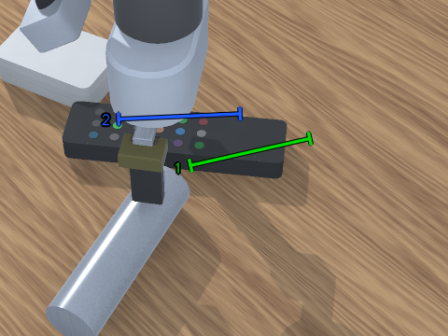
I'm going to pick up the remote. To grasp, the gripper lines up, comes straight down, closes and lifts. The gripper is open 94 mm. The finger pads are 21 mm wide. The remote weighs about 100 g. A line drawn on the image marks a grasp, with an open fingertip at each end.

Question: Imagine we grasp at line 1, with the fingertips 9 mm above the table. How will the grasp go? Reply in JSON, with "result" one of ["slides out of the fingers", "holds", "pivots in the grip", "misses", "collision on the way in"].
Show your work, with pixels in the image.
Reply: Open fingertips: (190, 165) and (309, 138)
Way in: a finger hits the remote at (188, 155).
Answer: {"result": "collision on the way in"}
